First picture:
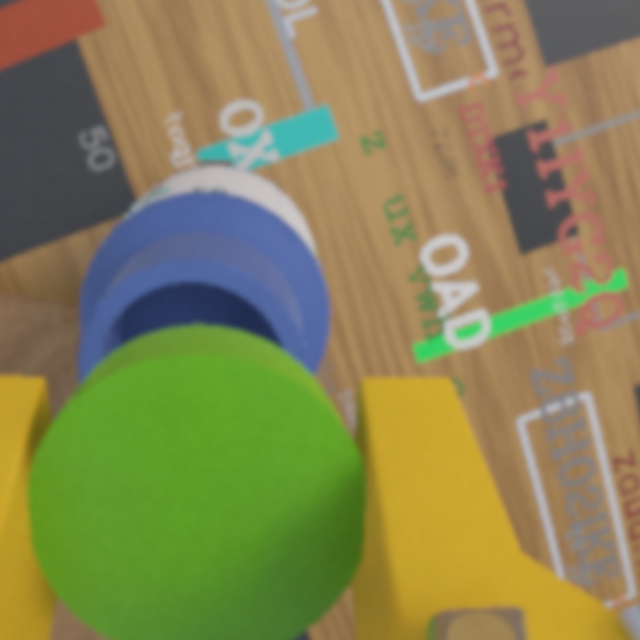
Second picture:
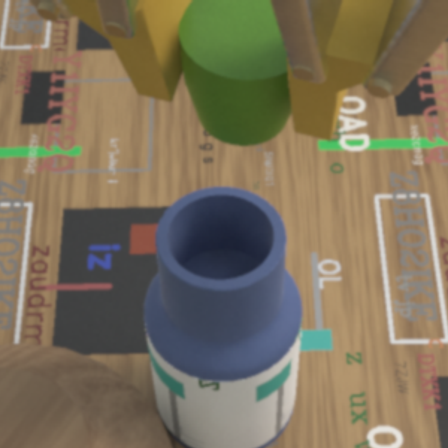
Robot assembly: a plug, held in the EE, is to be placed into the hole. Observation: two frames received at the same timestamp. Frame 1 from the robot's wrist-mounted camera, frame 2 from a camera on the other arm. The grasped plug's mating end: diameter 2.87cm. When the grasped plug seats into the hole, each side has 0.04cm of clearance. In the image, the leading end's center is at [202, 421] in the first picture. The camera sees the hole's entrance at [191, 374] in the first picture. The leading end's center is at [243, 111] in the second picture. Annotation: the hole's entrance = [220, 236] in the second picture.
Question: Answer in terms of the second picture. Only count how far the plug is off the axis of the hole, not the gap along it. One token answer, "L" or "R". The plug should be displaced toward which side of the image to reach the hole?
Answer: L
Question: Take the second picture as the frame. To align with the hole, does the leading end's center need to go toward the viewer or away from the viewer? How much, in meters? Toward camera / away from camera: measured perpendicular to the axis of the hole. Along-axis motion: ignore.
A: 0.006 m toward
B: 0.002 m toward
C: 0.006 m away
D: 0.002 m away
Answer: A
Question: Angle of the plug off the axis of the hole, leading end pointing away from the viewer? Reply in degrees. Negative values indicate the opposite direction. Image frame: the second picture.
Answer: +1
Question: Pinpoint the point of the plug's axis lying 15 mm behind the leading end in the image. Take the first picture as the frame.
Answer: [199, 475]
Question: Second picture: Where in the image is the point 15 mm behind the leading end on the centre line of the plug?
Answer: [245, 64]
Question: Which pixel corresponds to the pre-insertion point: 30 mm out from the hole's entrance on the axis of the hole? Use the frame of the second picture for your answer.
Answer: [218, 160]
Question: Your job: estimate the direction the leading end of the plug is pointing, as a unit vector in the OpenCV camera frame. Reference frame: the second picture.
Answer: [-0.02, 0.48, 0.88]
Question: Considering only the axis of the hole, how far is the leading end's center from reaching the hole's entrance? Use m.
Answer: 0.041 m
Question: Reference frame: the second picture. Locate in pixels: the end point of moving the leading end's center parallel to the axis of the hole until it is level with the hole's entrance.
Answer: [243, 219]
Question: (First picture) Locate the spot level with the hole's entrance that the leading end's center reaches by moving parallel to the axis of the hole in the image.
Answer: [216, 327]
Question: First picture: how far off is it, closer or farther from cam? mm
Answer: closer, 8 mm
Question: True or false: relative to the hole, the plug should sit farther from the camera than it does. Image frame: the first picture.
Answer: True
